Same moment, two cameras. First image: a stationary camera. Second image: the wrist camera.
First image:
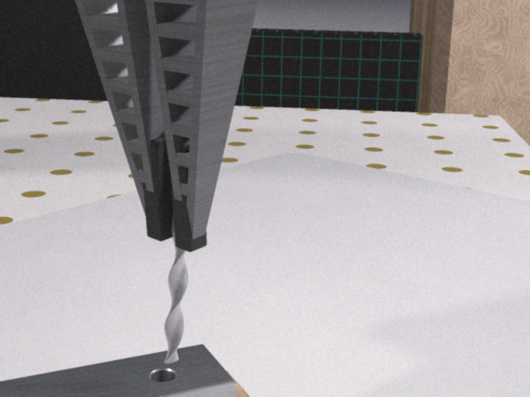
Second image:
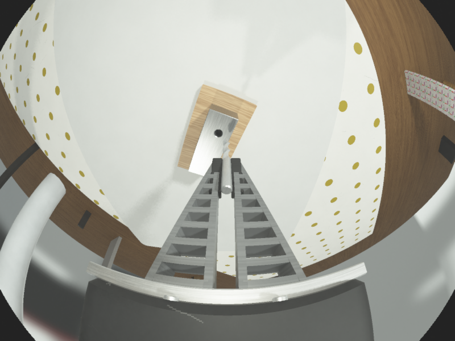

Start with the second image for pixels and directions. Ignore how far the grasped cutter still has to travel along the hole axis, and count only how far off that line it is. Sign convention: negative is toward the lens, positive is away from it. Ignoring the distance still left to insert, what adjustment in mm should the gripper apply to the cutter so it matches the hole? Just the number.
-2.5

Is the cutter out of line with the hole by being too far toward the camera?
No

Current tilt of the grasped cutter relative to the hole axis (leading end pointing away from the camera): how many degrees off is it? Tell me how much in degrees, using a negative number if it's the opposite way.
6

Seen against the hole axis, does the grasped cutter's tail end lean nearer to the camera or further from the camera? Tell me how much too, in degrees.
6 degrees nearer

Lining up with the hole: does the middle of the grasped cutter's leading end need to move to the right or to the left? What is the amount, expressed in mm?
7.8 mm left
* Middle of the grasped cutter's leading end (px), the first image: [171, 360]
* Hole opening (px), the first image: [162, 375]
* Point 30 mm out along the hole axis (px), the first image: [161, 285]
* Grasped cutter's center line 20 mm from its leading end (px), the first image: [176, 297]
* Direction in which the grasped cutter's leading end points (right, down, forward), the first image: [-0.10, 0.97, 0.21]
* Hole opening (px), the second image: [218, 133]
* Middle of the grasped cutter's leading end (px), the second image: [226, 140]
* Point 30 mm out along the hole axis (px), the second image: [216, 149]
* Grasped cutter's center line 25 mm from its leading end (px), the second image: [226, 152]
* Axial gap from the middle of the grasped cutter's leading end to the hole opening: 9.0 mm
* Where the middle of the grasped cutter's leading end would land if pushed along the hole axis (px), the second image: [226, 136]
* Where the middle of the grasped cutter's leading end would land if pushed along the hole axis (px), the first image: [171, 387]

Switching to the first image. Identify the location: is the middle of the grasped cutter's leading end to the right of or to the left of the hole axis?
Right

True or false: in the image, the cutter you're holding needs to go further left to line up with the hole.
True

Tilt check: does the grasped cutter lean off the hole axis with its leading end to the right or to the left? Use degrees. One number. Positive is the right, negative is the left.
-5
